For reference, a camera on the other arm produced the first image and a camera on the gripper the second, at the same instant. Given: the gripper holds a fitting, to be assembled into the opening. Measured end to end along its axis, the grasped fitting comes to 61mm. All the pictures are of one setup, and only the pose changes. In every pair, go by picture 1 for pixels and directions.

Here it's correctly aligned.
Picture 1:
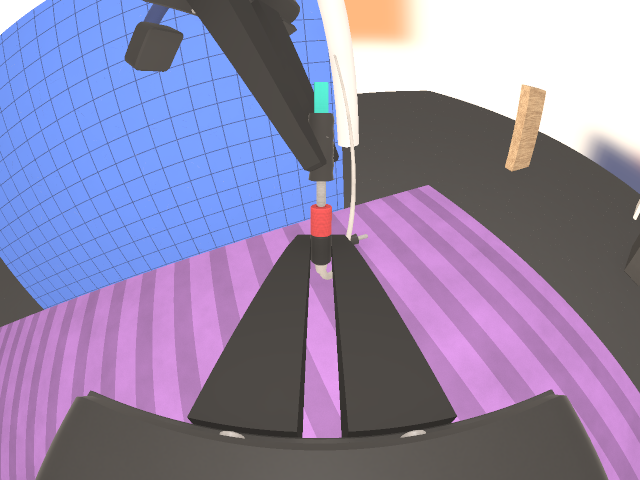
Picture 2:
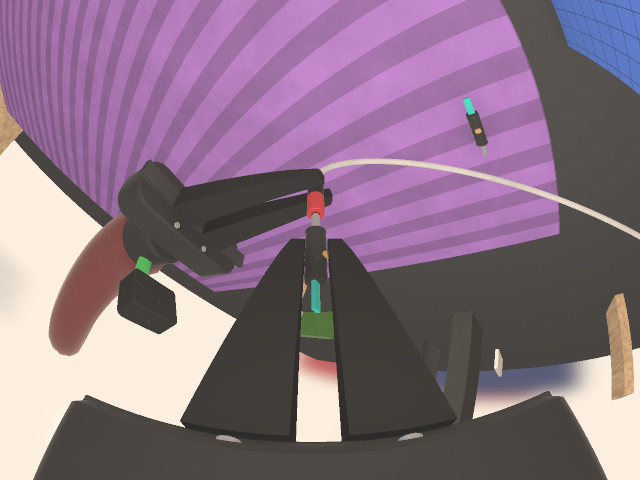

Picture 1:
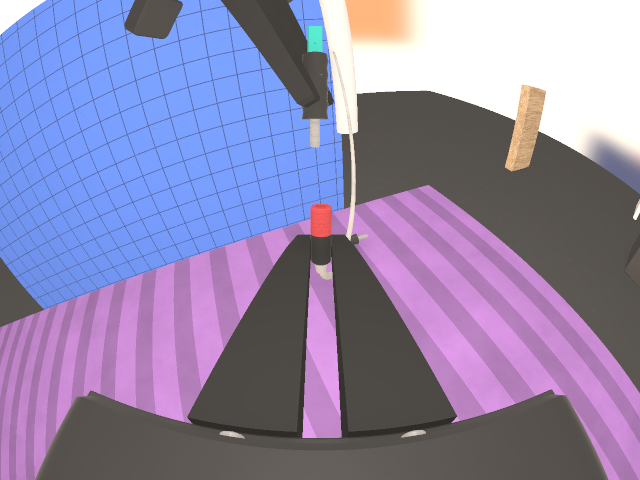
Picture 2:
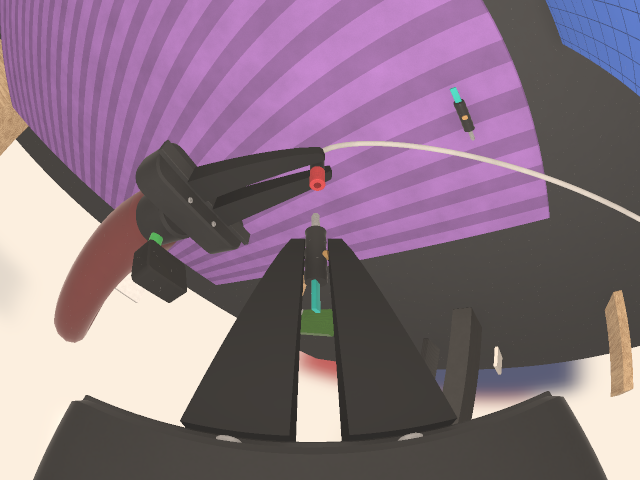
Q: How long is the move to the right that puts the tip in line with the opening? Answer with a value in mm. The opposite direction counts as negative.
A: 2.9
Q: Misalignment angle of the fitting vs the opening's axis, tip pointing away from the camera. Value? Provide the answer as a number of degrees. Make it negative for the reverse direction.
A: 0

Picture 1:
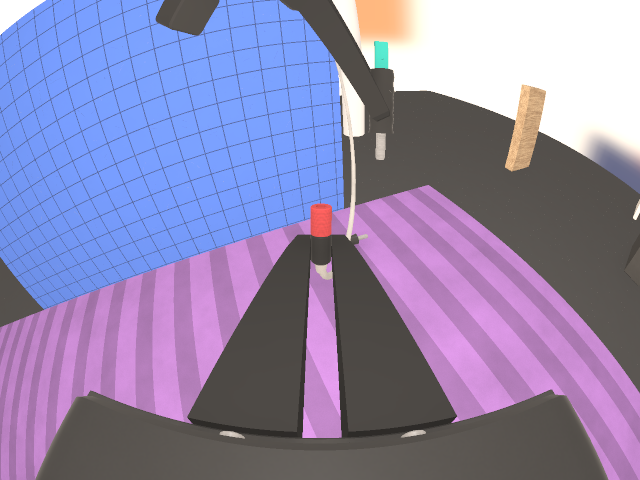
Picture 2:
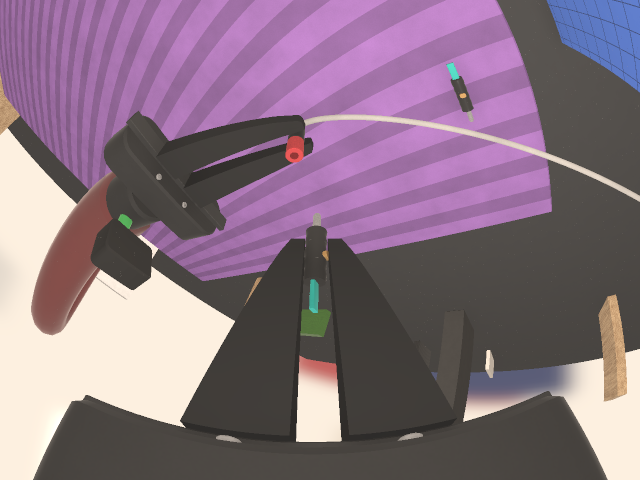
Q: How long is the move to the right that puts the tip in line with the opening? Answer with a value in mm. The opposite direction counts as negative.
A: -29.0
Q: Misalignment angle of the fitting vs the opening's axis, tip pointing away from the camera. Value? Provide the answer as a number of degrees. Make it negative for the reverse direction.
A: 2

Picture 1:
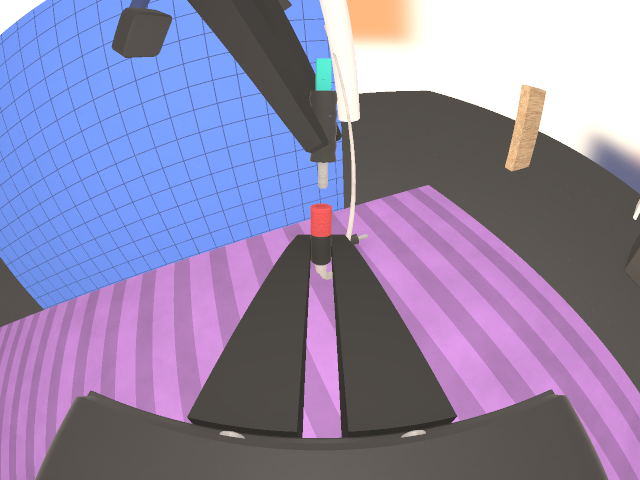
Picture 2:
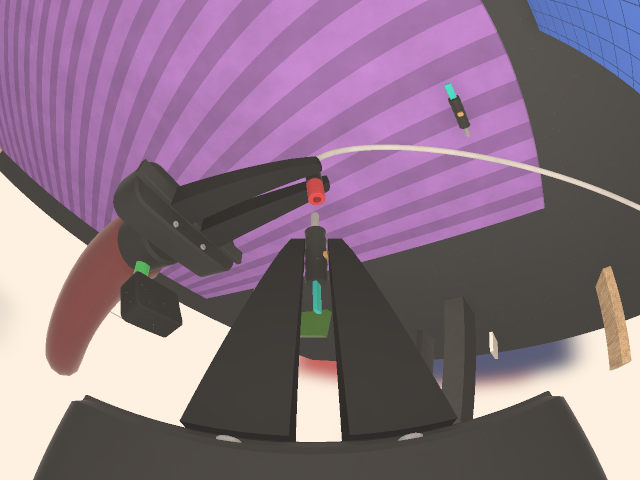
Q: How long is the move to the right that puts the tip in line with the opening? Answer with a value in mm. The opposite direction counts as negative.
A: -0.8
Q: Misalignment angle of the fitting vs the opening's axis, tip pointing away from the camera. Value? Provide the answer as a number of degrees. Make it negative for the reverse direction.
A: 5

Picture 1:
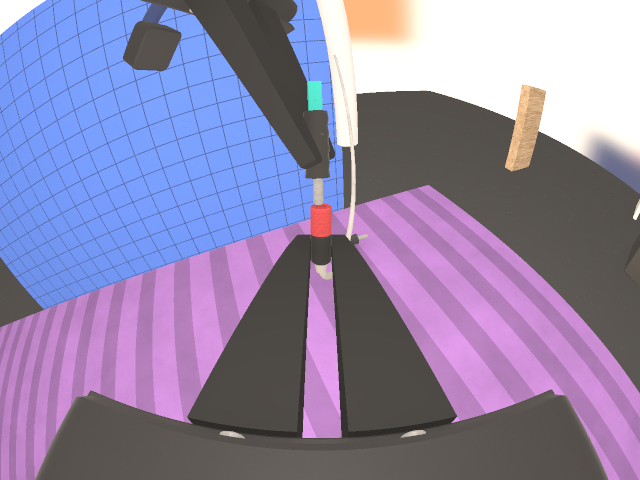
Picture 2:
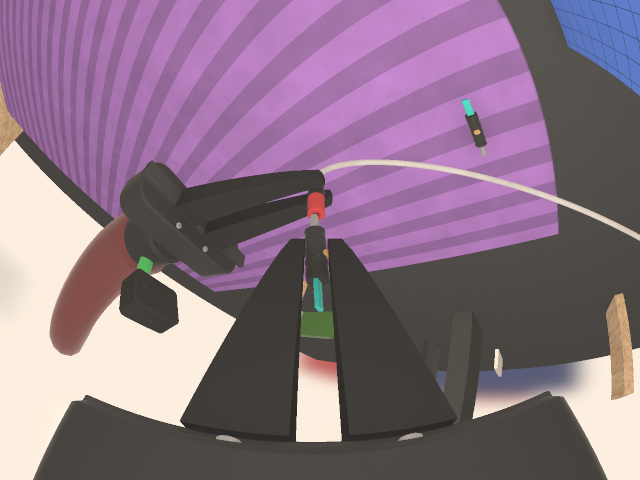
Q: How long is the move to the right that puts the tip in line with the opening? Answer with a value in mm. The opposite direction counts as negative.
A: 1.3
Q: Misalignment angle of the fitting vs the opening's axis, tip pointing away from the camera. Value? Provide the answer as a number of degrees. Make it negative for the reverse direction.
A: -3

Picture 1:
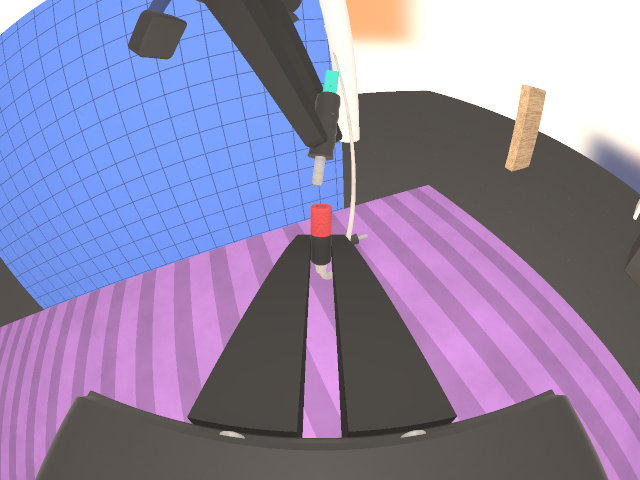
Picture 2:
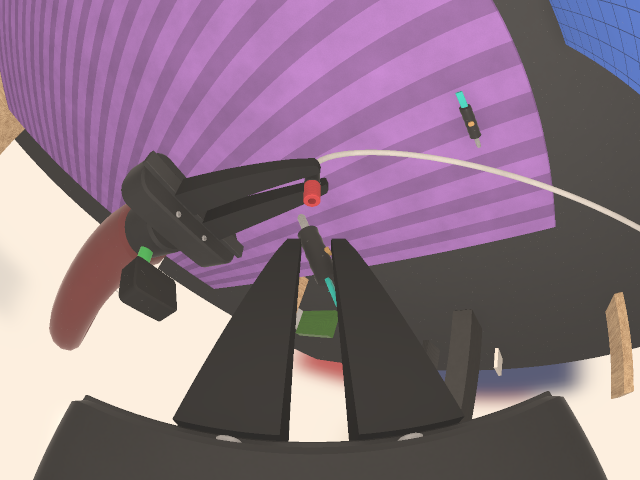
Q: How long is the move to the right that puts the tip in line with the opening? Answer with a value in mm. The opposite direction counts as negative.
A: 2.1
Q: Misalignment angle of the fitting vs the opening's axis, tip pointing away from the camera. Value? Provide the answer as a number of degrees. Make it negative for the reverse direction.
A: -18
